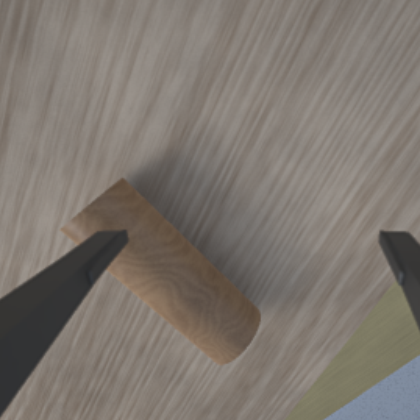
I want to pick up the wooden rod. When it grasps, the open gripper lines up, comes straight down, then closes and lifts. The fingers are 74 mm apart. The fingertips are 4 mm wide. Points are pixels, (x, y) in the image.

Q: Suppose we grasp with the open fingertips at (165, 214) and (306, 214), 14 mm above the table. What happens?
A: A finger hits the wooden rod on the way in.
